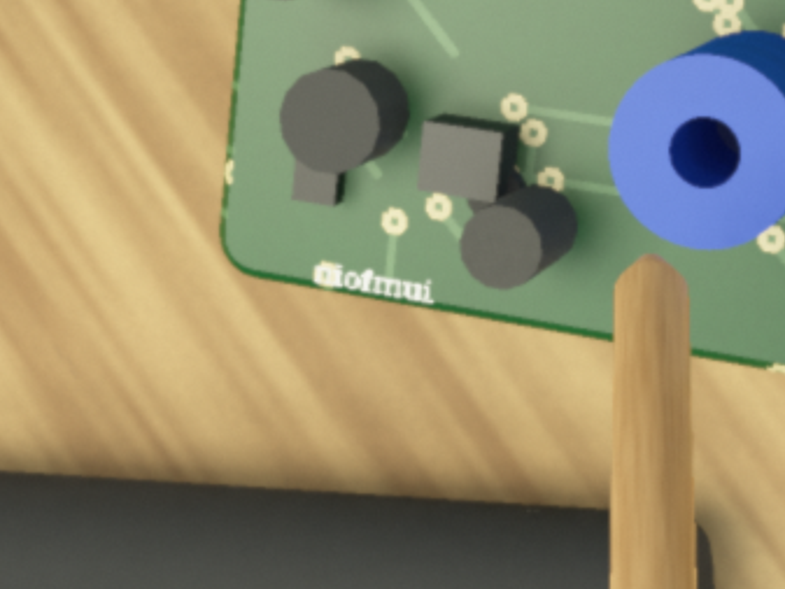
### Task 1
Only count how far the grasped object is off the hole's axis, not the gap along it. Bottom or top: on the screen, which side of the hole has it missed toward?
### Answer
bottom
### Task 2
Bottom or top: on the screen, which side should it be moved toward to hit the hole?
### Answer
top
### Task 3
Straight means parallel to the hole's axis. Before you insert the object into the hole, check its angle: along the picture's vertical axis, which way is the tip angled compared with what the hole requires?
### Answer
Up
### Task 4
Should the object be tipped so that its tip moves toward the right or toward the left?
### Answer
Its tip should move toward the right.
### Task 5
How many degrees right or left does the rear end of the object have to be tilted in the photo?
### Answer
12° left.
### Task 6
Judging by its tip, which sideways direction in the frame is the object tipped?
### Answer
Left
